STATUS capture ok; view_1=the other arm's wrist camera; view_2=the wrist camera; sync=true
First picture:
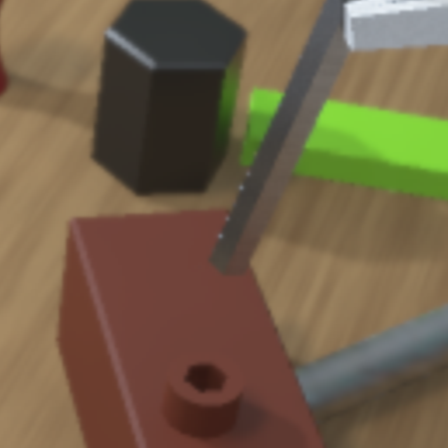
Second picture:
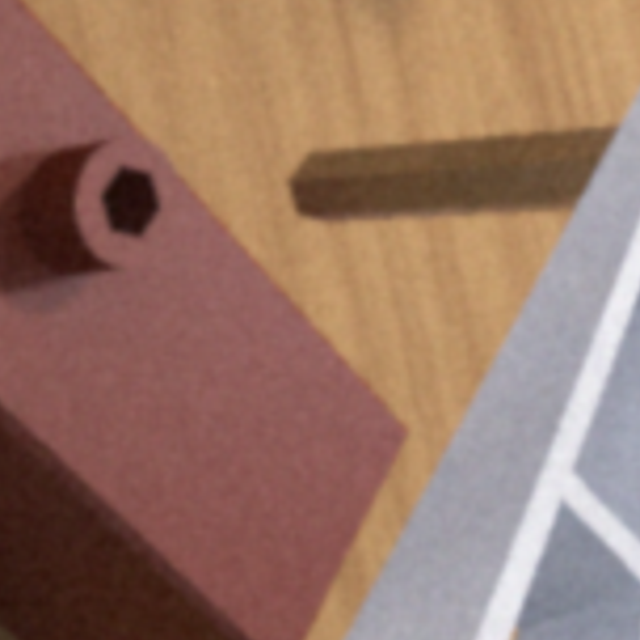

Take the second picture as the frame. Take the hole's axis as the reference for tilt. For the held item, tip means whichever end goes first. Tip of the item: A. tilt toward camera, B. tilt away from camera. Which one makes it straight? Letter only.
A
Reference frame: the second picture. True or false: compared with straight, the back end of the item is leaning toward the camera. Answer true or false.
true
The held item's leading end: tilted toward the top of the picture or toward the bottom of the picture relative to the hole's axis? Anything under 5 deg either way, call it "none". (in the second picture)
none
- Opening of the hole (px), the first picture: (205, 377)
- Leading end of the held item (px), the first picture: (227, 263)
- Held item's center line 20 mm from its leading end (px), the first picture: (268, 175)
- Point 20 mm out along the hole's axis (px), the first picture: (222, 292)
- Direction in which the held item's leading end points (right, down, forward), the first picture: [-0.27, 0.68, 0.68]
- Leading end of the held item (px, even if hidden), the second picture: (315, 187)
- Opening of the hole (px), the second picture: (131, 201)
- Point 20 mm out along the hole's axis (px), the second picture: (272, 179)
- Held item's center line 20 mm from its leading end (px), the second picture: (446, 178)
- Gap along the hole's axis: 25.1 mm
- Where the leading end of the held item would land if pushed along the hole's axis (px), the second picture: (136, 215)
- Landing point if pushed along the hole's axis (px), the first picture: (207, 371)
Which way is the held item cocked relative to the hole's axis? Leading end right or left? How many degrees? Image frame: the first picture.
11 deg left
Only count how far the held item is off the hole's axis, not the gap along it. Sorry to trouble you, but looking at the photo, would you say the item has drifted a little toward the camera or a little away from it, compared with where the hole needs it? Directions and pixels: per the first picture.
away
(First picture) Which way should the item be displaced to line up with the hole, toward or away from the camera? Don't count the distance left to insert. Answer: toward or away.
toward
